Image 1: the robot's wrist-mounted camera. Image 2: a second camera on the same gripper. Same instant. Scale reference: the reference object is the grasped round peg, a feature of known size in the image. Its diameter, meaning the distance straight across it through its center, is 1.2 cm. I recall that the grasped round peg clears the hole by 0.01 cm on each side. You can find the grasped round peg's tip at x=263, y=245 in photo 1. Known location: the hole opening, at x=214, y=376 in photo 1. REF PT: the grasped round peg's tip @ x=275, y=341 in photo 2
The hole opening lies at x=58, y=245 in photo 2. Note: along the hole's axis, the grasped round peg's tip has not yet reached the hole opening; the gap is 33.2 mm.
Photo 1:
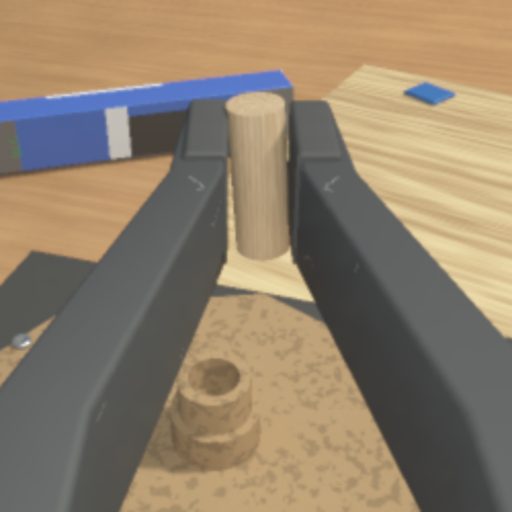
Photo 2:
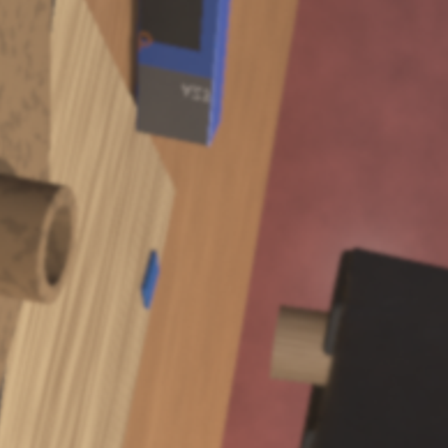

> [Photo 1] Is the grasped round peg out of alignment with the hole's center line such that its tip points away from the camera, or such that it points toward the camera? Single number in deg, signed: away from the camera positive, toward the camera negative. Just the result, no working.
-1
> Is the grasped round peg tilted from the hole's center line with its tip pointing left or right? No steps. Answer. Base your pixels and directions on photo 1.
Right
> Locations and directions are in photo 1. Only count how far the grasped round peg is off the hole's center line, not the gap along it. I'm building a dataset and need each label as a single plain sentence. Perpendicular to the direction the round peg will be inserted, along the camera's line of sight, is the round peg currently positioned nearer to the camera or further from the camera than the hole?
It is positioned further from the camera.
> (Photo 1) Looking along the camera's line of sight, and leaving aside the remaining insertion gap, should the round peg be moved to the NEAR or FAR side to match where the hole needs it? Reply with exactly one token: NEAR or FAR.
NEAR
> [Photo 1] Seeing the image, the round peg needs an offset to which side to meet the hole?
The left
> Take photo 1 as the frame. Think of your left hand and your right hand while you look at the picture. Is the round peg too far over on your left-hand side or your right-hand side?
It's too far over on the right-hand side.
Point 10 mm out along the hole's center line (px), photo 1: x=212, y=343
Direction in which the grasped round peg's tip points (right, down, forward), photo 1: [0.06, 0.90, 0.42]
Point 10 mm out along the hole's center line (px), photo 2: x=127, y=258
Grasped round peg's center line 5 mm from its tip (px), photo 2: x=306, y=345
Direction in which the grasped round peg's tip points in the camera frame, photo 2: [-0.99, -0.13, -0.11]
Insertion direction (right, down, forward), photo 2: [-0.98, -0.18, -0.10]
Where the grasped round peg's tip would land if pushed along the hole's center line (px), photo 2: x=67, y=303
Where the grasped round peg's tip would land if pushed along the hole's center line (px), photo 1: x=263, y=359
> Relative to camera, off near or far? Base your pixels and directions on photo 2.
Far
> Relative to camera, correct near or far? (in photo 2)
Near
